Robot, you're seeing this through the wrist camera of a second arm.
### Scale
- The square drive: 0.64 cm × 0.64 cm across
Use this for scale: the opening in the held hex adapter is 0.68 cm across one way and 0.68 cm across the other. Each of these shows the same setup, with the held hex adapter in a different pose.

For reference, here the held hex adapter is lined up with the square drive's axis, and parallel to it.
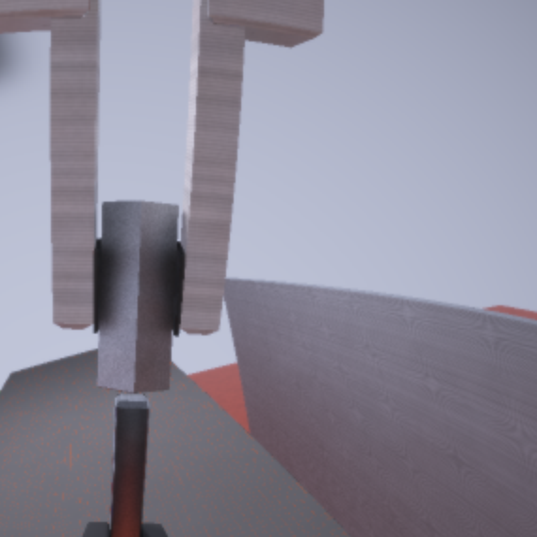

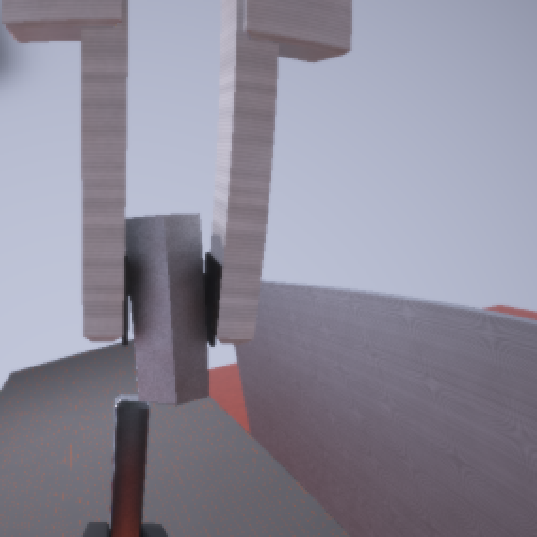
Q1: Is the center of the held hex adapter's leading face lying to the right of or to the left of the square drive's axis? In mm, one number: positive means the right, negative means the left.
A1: 7.3
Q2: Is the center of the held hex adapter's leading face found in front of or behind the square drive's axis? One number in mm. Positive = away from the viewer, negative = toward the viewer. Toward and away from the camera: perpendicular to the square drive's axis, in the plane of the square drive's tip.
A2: 0.9
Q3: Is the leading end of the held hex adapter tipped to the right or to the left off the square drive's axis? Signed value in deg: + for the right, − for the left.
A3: 7
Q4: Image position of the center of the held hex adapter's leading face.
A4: [172, 393]
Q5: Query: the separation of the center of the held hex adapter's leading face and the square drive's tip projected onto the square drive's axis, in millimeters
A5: 1.0 mm

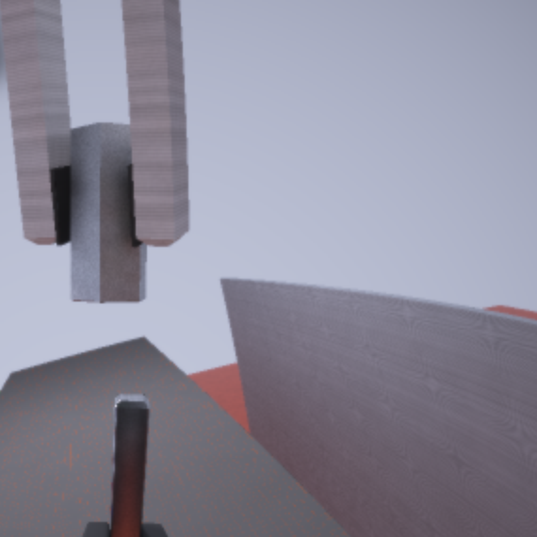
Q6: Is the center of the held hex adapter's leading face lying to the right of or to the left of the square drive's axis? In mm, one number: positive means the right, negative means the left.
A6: -4.9
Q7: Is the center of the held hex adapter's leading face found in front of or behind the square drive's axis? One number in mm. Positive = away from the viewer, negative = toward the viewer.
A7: 5.7
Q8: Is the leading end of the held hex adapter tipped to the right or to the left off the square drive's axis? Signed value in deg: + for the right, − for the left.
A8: 1
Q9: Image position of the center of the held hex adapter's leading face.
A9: [109, 300]
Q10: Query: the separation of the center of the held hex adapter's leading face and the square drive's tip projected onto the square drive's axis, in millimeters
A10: 17.2 mm
